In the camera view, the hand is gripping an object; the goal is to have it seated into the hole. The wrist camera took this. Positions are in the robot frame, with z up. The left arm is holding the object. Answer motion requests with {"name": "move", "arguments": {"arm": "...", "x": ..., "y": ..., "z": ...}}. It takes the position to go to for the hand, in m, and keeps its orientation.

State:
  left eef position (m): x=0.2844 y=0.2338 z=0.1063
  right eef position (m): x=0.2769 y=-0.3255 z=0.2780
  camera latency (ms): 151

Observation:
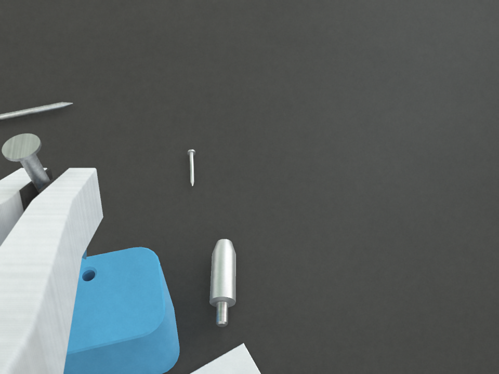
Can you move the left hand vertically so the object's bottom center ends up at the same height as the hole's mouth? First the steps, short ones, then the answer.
Now at x=0.2844 y=0.2338 z=0.1063
Move by x=0.0000 y=0.0000 z=-0.0063
x: 0.2844 + 0.0000 = 0.2844
y: 0.2338 + 0.0000 = 0.2338
z: 0.1063 - 0.0063 = 0.1000
Answer: {"name": "move", "arguments": {"arm": "left", "x": 0.2844, "y": 0.2338, "z": 0.1000}}
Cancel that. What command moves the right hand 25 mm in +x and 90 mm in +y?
{"name": "move", "arguments": {"arm": "right", "x": 0.3019, "y": -0.2355, "z": 0.2780}}
